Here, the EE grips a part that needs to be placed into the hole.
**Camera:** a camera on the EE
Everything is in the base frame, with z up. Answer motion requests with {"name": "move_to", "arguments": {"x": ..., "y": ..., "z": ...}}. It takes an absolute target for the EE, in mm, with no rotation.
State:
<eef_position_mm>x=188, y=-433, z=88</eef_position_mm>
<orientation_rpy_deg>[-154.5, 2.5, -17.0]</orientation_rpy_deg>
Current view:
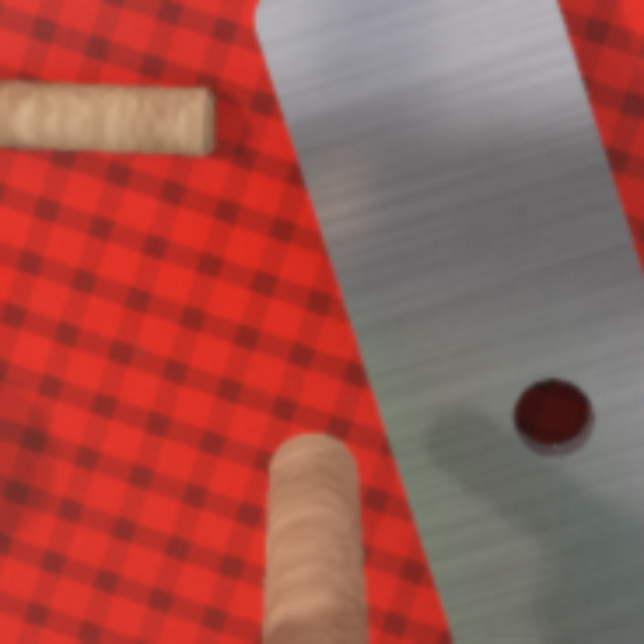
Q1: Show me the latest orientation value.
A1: [-154.5, 2.5, -17.0]

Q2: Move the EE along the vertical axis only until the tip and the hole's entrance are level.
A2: {"name": "move_to", "arguments": {"x": 188, "y": -433, "z": 60}}

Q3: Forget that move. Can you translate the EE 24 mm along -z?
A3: {"name": "move_to", "arguments": {"x": 188, "y": -433, "z": 64}}
